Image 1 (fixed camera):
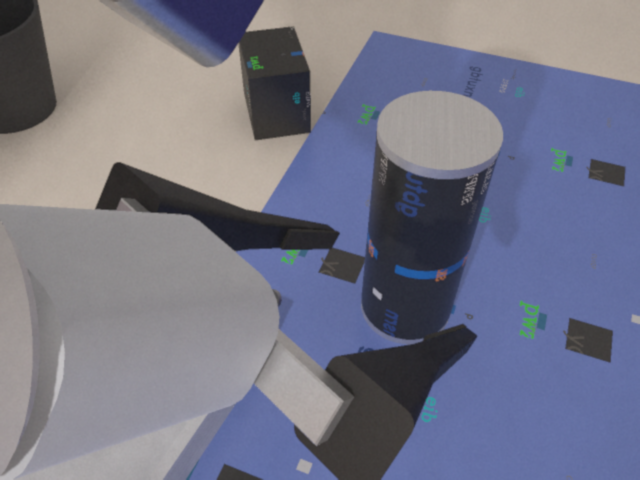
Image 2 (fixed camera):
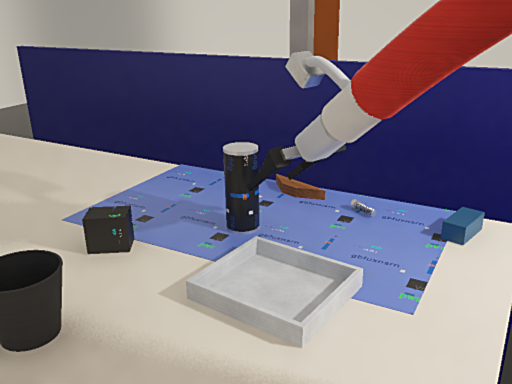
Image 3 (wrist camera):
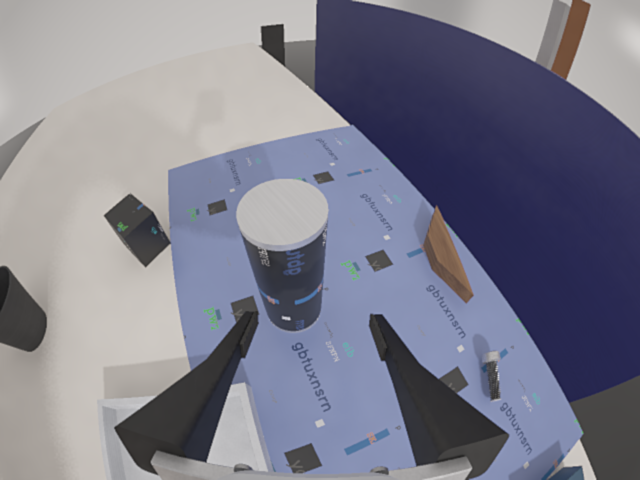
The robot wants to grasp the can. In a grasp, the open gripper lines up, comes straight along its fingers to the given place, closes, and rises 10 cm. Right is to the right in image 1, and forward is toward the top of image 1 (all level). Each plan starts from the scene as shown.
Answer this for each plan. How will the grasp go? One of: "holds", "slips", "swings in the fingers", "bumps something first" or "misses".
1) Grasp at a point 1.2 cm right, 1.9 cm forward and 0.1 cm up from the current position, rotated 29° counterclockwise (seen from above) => slips
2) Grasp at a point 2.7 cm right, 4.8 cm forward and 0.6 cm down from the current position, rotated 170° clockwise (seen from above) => holds
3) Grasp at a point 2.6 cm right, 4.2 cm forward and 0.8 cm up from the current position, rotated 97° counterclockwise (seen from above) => holds
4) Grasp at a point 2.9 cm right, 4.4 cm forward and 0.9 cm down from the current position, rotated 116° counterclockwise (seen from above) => holds
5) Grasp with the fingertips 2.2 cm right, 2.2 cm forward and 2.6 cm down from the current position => bumps something first
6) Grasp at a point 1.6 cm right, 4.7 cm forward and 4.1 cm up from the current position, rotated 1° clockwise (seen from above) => holds
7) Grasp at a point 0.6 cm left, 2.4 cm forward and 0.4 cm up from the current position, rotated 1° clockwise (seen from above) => misses
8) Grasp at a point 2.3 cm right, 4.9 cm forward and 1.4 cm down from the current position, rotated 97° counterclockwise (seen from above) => holds
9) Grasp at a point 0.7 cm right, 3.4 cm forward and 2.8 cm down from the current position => slips
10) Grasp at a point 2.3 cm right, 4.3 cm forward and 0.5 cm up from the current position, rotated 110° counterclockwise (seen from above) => holds
